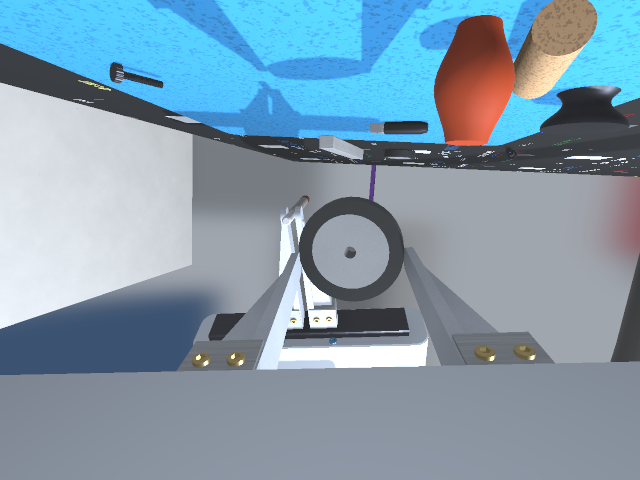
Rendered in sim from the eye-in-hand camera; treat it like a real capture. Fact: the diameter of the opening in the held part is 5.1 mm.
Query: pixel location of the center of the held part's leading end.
[352, 246]
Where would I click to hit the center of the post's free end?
[286, 221]
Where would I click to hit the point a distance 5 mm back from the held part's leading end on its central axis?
[351, 249]
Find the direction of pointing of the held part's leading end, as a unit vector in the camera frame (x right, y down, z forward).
[0.20, -0.26, 0.95]
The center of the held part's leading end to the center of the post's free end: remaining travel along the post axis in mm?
Unclear from nearly end-on: roughly 10 to 29 mm. A side view would help.
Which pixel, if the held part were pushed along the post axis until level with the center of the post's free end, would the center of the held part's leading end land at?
[351, 234]
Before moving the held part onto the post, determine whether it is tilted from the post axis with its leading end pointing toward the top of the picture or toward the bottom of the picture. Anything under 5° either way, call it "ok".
ok
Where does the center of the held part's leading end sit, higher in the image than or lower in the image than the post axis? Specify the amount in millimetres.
Lower, 6.5 mm
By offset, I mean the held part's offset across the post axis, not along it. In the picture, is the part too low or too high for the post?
It's too low in the picture.
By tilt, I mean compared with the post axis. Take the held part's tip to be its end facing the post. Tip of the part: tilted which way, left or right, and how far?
8° to the right
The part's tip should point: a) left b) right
a
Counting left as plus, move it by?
32.6 mm
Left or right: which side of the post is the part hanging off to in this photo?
right
